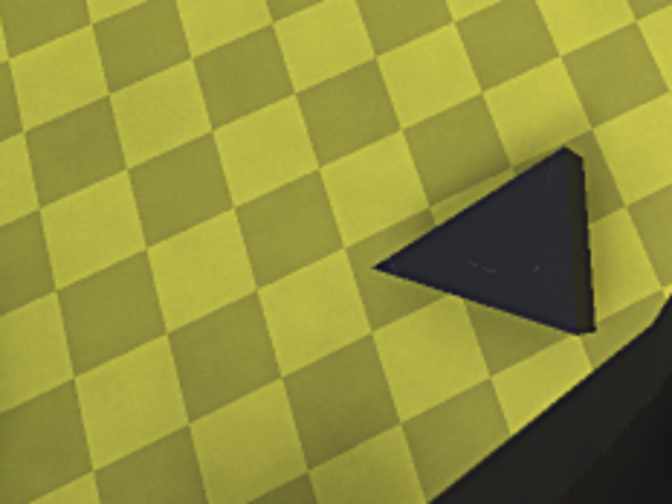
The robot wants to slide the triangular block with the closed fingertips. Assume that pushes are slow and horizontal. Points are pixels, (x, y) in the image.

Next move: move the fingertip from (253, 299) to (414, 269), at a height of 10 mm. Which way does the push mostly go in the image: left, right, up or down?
right

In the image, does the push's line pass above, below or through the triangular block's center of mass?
Through it

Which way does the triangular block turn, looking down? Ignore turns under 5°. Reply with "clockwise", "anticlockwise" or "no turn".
no turn
